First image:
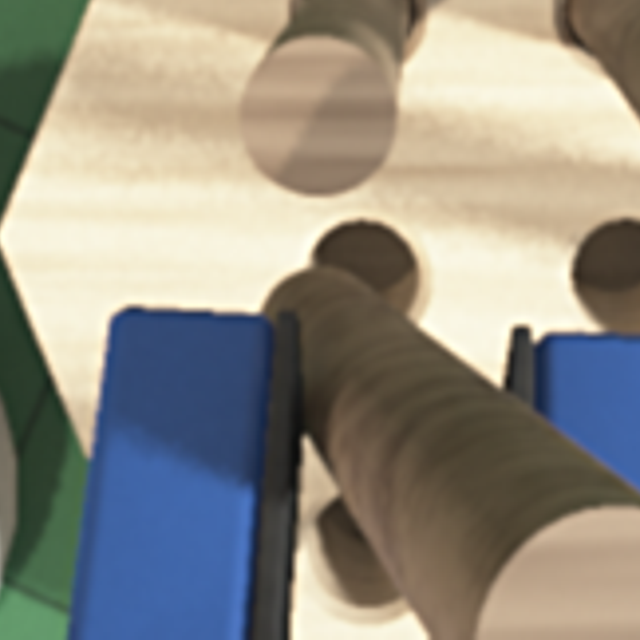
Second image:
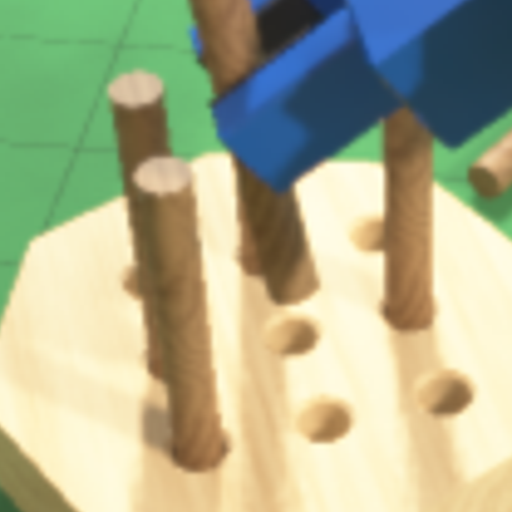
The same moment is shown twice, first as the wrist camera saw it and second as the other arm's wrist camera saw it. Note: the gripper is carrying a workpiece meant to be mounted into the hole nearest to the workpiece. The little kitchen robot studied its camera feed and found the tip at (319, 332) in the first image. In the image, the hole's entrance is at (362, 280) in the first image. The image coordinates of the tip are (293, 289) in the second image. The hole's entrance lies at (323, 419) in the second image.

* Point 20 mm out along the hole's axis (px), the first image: (352, 342)
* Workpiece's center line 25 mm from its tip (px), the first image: (371, 389)
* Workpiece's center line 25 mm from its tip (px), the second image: (259, 157)
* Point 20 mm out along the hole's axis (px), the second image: (318, 336)
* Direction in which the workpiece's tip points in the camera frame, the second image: [0.19, 0.77, 0.61]
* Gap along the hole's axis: 33.2 mm
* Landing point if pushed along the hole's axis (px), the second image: (303, 431)
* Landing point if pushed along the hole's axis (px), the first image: (341, 230)

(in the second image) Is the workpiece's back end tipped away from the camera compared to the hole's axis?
Yes

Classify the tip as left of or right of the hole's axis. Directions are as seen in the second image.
Left

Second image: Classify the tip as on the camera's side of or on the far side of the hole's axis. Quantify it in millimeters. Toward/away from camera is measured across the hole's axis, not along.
2.5 mm to the camera's side

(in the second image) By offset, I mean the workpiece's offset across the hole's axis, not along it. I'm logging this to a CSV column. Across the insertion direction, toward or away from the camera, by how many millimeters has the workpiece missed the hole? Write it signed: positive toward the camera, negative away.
2.5

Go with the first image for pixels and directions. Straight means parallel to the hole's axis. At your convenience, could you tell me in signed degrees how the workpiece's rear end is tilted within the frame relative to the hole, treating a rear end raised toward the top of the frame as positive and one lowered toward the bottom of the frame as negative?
+7°
